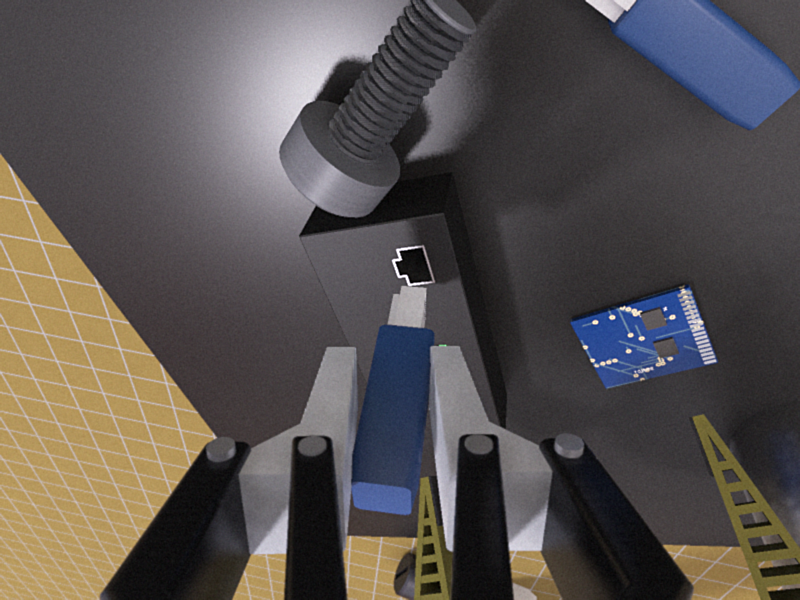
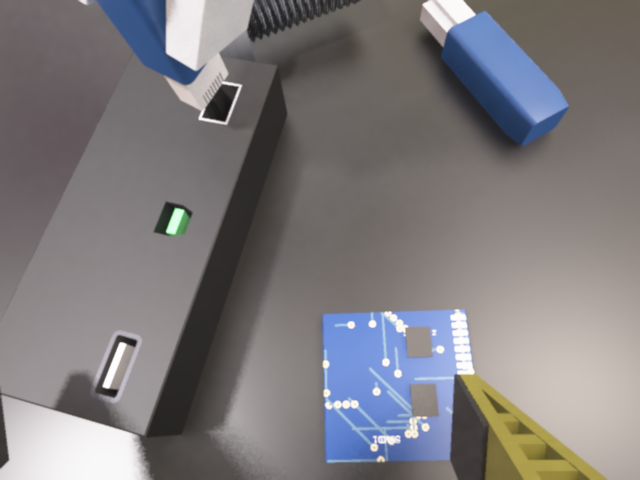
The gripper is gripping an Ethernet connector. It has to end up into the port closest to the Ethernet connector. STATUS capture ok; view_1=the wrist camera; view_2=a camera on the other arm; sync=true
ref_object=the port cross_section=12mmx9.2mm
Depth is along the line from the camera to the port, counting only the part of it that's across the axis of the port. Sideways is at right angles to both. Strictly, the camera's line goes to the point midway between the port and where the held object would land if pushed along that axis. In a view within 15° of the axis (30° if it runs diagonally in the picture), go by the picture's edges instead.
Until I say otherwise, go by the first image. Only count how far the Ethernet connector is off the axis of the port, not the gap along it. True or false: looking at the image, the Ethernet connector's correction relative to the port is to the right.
False
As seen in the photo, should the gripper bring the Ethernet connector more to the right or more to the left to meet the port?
It should bring it more to the left.
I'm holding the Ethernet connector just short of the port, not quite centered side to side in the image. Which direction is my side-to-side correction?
Leftward.
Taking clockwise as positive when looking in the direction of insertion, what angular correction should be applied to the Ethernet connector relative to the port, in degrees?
-16.4°
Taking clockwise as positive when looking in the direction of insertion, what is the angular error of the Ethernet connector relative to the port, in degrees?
16.4°
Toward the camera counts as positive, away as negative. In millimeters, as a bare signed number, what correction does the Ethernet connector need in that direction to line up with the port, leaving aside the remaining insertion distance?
3.4
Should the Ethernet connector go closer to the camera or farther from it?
Closer
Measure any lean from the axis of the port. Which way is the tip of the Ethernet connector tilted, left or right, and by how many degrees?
Left, 3.1 degrees
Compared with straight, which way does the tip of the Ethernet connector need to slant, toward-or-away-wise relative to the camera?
Away from the camera
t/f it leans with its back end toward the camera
false
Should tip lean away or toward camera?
away
